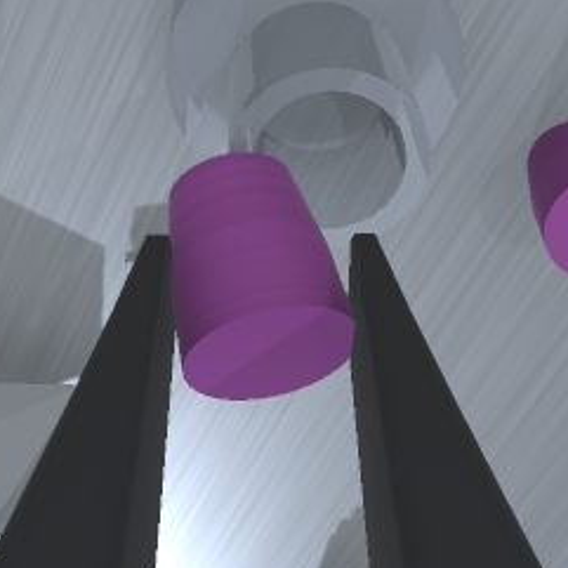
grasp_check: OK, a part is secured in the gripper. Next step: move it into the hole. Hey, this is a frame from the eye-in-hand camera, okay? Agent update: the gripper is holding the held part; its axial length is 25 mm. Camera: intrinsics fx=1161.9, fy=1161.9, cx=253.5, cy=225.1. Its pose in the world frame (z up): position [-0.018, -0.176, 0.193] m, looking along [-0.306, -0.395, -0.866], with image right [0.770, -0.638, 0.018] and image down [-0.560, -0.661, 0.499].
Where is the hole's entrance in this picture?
x=329, y=162

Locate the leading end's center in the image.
x=230, y=192

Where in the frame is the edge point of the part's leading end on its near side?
x=229, y=152

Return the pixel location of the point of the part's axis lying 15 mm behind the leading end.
x=254, y=288

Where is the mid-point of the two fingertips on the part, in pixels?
x=261, y=281

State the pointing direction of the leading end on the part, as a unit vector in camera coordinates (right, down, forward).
[-0.21, -0.80, 0.56]

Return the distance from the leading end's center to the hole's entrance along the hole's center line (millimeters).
6.7

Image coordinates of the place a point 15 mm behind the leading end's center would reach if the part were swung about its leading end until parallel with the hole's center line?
x=230, y=252

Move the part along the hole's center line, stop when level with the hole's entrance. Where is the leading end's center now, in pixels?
x=230, y=169

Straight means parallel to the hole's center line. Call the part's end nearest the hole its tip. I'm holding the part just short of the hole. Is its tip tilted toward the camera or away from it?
Toward the camera.

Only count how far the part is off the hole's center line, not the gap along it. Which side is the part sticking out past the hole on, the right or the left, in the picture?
left

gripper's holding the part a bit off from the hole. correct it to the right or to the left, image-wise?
to the right

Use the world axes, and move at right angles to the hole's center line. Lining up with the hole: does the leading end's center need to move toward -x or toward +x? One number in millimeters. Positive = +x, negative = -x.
+10.8

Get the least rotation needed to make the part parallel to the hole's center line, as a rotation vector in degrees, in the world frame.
[-26, 7, 0]

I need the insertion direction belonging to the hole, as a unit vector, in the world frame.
[0.00, 0.00, -1.00]

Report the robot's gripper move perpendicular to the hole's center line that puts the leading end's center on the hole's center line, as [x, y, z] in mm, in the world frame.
[10.8, -7.8, 0.0]

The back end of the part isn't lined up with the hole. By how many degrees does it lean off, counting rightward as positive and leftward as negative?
+9.1°

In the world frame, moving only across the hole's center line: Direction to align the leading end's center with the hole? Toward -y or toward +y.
-y
